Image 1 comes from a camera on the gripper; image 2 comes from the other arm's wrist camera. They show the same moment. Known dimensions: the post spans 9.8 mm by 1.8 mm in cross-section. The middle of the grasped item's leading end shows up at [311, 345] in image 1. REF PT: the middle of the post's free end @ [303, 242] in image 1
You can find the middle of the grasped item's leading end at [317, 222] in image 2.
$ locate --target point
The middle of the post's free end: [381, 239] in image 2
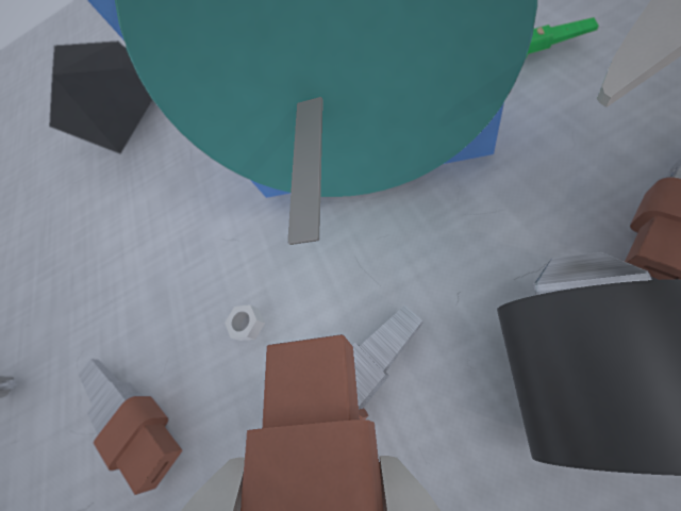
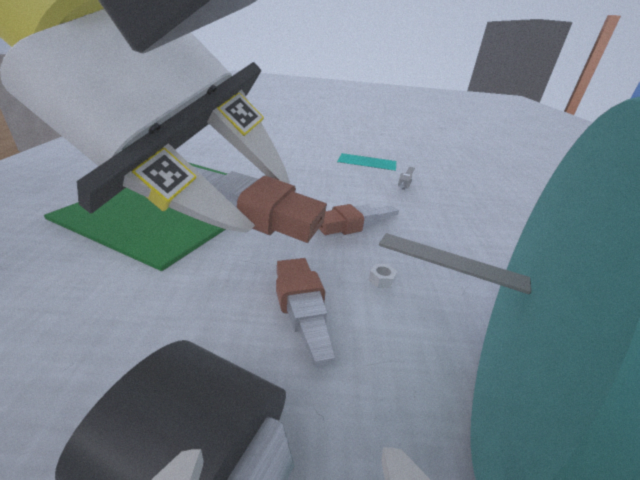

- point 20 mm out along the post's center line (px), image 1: [300, 309]
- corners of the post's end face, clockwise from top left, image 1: [288, 243], [317, 239], [318, 241], [290, 245]
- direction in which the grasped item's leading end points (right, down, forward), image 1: [-0.07, -0.85, 0.52]
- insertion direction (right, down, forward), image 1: [-0.01, -0.91, 0.41]
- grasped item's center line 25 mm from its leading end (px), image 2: [269, 205]
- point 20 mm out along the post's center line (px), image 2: [340, 225]
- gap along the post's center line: 30 mm
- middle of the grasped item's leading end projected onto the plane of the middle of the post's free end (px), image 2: [379, 242]
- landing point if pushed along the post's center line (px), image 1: [314, 240]
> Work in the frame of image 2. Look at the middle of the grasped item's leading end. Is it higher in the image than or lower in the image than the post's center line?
lower
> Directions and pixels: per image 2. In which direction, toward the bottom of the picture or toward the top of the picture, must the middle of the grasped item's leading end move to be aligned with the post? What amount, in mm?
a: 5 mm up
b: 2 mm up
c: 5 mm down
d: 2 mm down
b
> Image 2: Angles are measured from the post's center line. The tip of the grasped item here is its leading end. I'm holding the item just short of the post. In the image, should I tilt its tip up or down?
Up
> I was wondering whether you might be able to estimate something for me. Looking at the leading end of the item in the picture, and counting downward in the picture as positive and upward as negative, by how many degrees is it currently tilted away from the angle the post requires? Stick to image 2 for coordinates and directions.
+2°
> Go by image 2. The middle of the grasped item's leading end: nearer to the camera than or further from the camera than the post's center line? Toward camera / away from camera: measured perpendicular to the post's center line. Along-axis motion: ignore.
nearer
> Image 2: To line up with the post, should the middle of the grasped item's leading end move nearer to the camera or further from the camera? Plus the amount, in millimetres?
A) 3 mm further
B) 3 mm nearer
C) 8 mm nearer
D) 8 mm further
A
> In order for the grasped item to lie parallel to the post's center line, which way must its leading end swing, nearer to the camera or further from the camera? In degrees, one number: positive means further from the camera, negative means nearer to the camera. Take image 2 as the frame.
-8
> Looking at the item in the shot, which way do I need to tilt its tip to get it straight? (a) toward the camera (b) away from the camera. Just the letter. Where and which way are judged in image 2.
a
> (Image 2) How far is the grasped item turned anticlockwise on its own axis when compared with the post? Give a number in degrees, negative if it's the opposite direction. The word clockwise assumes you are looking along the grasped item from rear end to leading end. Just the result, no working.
-3
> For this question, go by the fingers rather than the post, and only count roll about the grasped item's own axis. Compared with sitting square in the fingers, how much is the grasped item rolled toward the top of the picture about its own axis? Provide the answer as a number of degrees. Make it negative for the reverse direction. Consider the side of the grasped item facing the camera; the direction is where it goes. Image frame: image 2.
15
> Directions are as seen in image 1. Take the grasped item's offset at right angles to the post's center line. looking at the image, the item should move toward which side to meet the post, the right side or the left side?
the left side
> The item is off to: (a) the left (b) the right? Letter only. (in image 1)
b
